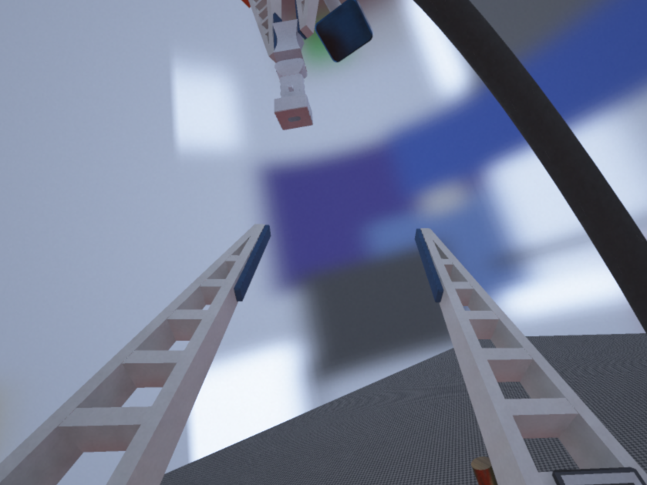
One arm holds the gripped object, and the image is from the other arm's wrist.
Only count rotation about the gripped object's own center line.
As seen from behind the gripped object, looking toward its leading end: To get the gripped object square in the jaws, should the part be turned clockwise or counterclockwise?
clockwise
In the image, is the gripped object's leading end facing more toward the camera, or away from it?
toward
